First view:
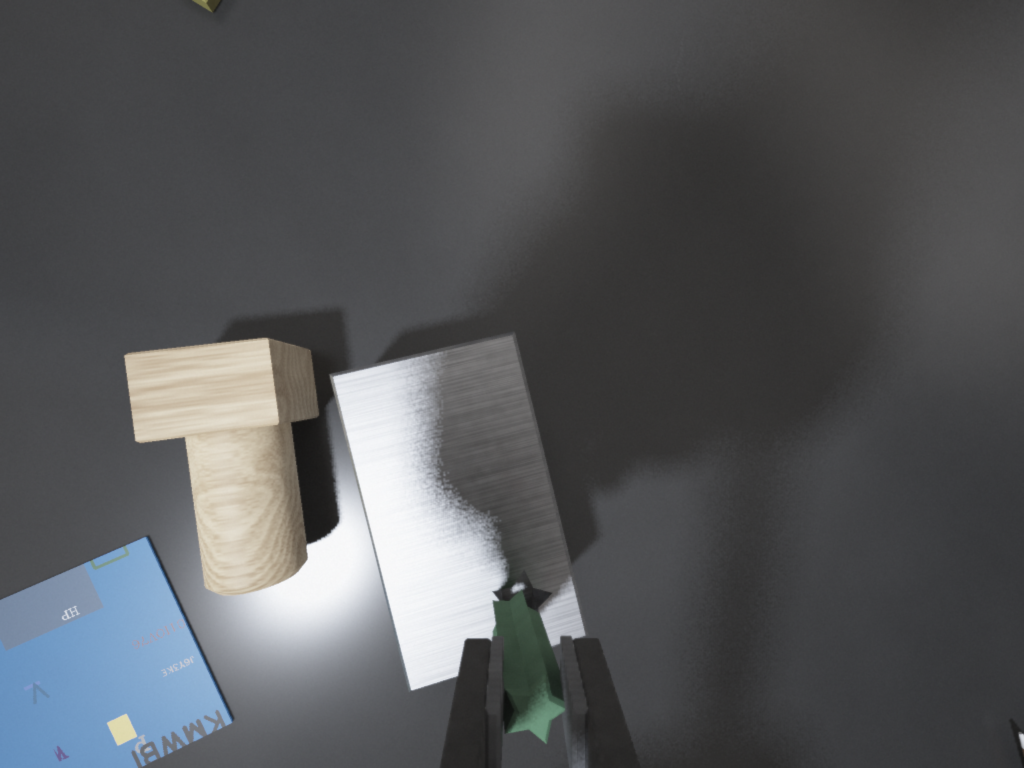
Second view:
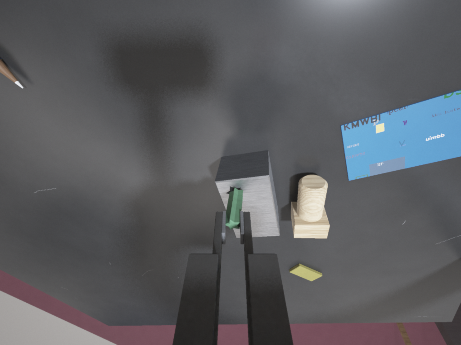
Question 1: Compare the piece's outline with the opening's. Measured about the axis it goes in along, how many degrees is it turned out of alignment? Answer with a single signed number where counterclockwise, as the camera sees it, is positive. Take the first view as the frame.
-13.8 degrees
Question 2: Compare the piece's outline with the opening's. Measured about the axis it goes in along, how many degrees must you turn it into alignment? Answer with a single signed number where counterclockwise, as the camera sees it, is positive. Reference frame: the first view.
+13.8 degrees
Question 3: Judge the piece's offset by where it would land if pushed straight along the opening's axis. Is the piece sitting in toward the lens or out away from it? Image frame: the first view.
out
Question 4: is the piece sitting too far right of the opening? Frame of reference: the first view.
no
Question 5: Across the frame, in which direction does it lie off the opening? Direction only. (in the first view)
left
